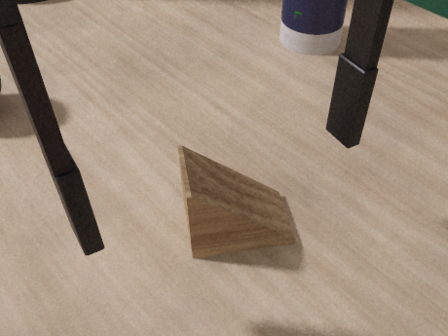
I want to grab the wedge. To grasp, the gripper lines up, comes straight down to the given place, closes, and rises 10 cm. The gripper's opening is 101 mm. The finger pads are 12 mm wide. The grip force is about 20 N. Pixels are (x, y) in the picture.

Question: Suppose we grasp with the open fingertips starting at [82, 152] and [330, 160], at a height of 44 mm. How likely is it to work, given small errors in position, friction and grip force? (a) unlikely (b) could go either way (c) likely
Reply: a
